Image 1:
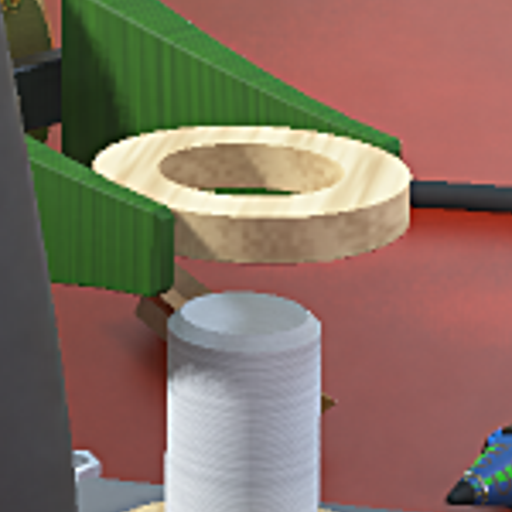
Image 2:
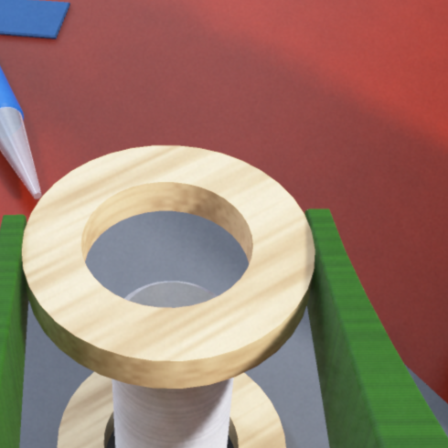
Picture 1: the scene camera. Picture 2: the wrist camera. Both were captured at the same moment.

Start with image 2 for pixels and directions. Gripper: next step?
It's lined up and straight, so slide it straight on.
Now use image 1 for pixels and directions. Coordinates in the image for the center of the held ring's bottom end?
(250, 214)
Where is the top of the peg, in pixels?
(244, 313)
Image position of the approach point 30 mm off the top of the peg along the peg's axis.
(247, 122)
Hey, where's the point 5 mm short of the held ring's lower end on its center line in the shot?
(250, 183)
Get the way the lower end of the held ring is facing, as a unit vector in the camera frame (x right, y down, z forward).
[0.00, 0.99, 0.17]
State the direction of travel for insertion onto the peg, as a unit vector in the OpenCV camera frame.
[0.01, 0.98, 0.17]
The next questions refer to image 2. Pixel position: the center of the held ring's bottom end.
(166, 269)
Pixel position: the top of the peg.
(173, 322)
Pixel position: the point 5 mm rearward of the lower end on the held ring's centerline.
(166, 249)
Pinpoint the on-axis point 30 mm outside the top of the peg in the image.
(176, 204)
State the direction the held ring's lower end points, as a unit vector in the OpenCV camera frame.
[0.05, 0.75, 0.66]
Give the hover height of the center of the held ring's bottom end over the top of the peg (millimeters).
15.1 mm
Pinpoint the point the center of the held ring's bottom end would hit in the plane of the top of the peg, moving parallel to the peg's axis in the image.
(165, 325)
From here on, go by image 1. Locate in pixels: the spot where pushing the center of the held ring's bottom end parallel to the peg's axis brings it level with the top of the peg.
(248, 310)
